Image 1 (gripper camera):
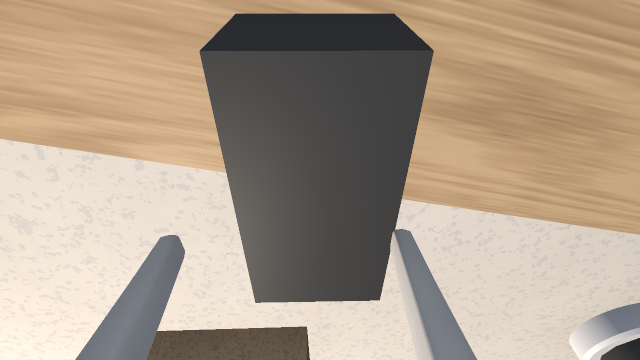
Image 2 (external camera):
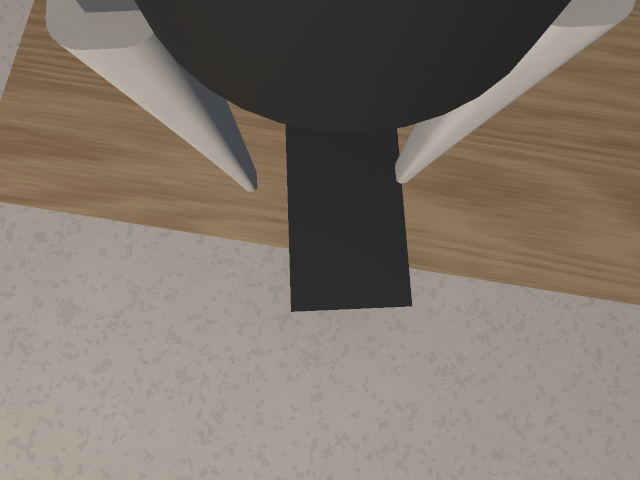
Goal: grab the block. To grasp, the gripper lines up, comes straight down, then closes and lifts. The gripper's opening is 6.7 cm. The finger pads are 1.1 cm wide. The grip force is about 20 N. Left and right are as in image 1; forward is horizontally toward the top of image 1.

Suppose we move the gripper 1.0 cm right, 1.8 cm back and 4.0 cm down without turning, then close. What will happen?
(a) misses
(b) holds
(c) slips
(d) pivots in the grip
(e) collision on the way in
b

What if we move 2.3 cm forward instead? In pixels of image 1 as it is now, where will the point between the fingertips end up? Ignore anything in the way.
(281, 186)

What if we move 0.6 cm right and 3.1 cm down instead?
(305, 182)

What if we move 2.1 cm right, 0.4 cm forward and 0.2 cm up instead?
(352, 236)

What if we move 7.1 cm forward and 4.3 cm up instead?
(190, 40)

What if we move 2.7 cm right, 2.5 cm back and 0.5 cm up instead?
(365, 298)

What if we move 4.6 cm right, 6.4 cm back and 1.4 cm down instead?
(393, 307)

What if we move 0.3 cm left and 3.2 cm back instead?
(284, 298)
